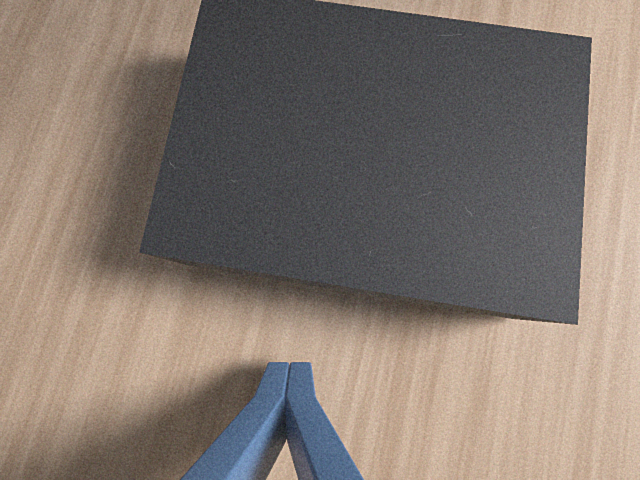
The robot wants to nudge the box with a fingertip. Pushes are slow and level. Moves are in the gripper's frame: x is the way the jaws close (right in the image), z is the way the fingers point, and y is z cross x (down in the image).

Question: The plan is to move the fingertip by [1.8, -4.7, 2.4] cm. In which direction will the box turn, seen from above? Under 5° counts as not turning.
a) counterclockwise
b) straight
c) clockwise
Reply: b

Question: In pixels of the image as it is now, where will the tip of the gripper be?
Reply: [338, 238]

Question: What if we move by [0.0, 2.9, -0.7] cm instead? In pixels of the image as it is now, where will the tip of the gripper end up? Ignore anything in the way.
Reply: [291, 462]

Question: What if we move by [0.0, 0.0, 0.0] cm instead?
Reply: [289, 384]
